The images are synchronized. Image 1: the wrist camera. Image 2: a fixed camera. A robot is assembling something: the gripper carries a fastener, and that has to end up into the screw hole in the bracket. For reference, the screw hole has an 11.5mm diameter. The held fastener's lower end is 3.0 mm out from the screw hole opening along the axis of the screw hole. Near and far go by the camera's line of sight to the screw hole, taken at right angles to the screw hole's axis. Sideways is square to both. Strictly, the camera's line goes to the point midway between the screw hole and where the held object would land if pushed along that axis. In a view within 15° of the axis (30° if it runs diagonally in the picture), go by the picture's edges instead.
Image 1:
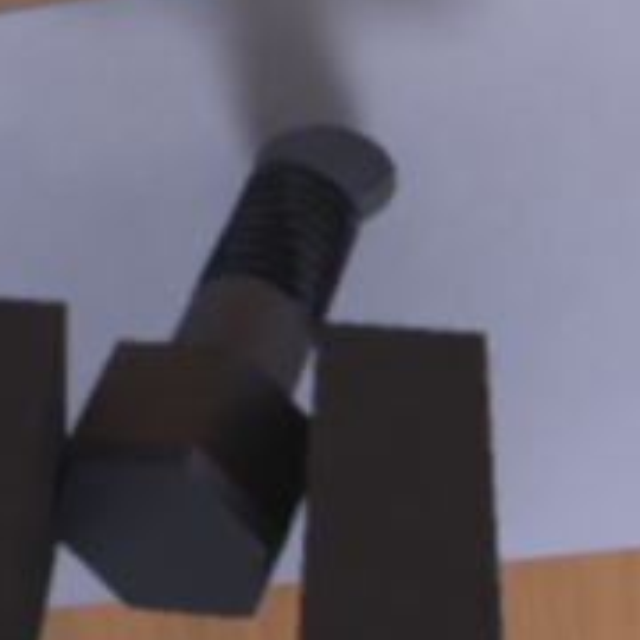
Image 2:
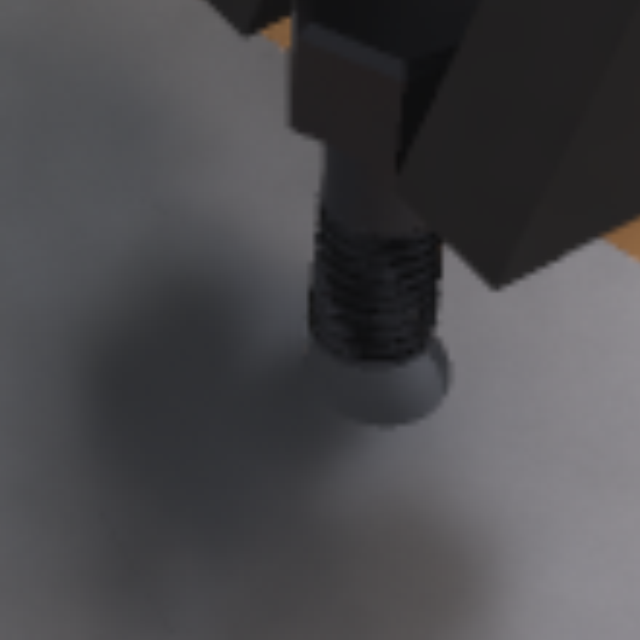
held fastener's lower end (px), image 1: (303, 204)
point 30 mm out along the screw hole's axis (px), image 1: (306, 498)
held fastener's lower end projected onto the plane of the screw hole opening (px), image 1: (305, 176)
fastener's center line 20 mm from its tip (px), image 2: (390, 134)
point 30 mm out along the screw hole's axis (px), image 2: (452, 139)

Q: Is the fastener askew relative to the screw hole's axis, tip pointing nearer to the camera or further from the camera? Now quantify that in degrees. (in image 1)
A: 4° further

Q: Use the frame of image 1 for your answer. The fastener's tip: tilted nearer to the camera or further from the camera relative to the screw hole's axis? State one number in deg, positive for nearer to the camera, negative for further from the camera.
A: -4
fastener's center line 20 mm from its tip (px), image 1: (223, 387)
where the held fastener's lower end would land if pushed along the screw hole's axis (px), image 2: (363, 351)
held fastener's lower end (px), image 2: (371, 329)
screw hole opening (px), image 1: (324, 177)

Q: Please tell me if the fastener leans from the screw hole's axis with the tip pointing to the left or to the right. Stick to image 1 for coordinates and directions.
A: right
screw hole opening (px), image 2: (377, 364)

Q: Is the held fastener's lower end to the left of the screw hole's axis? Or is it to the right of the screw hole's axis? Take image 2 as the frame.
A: left

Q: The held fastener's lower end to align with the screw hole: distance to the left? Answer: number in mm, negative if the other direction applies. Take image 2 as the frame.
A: -1.3

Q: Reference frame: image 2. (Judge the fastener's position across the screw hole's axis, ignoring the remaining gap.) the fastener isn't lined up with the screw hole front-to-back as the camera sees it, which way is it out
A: back, away from the camera

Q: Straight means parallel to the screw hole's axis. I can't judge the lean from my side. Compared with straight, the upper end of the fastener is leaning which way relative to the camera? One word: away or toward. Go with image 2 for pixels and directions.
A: away

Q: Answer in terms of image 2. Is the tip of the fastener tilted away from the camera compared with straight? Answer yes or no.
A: no
